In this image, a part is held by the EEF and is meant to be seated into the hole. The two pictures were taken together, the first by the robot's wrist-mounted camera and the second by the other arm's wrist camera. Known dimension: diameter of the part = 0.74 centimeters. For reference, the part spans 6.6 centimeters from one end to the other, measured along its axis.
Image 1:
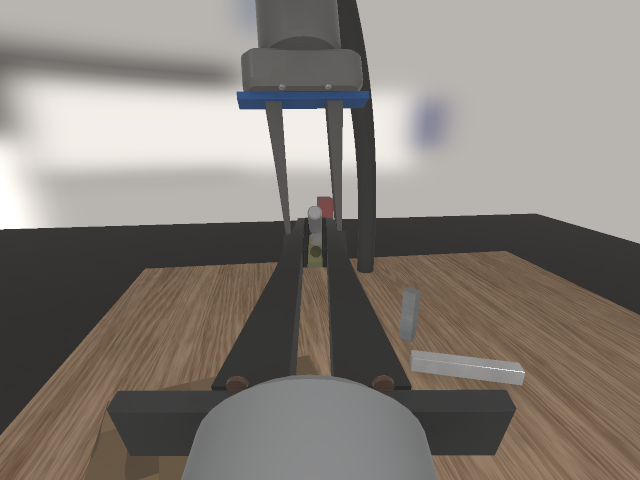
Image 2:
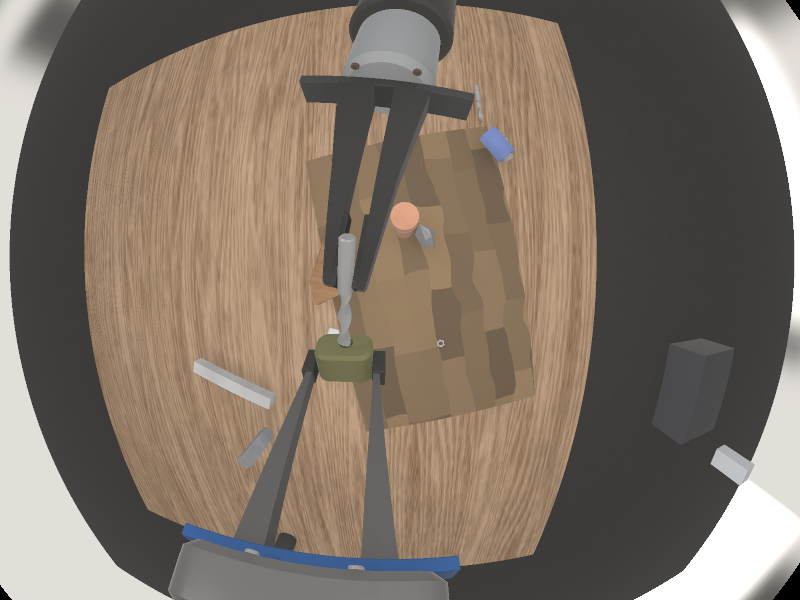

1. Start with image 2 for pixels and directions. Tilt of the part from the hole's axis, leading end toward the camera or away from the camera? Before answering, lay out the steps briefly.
If it were straight, the part would be seen about 47° from end-on
It's seen about 42° from end-on
Its tail end leans 47 - 42 = 5° toward the camera, so its leading end points away from the camera
Answer: Away
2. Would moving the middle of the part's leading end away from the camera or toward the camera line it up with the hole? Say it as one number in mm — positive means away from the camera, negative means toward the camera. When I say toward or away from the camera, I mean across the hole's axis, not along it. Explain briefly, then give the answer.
Leading end at (343, 343), hole at (345, 342)
Gap along the axis ≈ 4.6 mm
Pushed straight in, it lands at (344, 349)
Its miss has a component of 6.4 px toward the camera
Scale that way ≈ 1.21 px/mm
Offset = 6.4 / 1.21 = 5.3 mm
Answer: 5.3
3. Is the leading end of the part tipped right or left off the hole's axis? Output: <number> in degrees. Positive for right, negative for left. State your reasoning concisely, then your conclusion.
Leading end at (343, 343)
50 mm back along its center line: (345, 268)
If it were straight, that would be at (333, 263)
The difference has a component of 11.5 px right
At about 2.2 px/mm, that's 11.5 / 2.2 = 5.2 mm
Its tail end leans asin(5.2 / 50) = 6° that way, so its leading end points left
Answer: -6
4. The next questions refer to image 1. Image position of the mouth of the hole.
(315, 251)
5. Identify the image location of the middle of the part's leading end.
(316, 242)
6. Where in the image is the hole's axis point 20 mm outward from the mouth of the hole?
(319, 247)
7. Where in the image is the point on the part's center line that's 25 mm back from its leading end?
(315, 233)
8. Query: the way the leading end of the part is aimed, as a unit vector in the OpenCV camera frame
[0.01, 0.26, 0.97]
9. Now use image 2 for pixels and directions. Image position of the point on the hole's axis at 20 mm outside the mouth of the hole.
(342, 315)
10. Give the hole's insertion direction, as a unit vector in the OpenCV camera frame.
[0.00, 0.83, 0.56]
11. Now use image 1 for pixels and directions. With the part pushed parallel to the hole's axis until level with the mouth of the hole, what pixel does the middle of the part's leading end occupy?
(315, 244)
